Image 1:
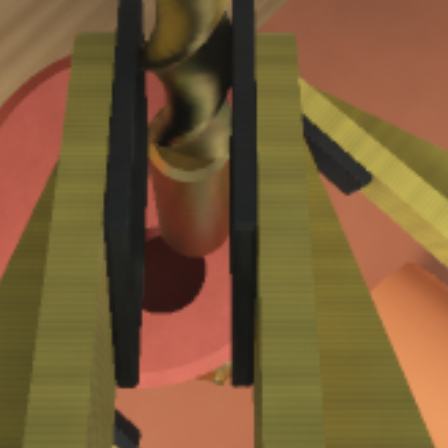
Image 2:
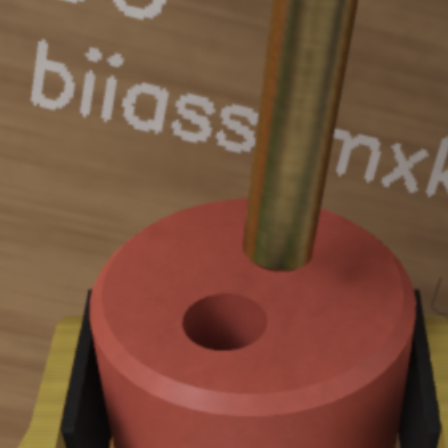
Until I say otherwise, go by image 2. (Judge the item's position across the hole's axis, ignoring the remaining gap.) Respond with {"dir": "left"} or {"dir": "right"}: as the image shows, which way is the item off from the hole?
{"dir": "right"}

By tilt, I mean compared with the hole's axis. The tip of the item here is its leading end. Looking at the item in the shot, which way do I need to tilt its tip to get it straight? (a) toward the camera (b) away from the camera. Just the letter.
b

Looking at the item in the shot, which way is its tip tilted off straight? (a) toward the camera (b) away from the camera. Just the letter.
a

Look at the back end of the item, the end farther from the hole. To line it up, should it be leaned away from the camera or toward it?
Toward it

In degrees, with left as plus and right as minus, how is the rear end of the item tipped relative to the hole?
-7°

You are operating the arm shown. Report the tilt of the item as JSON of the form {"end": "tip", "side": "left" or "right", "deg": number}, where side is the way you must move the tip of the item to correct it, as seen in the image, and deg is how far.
{"end": "tip", "side": "right", "deg": 7}
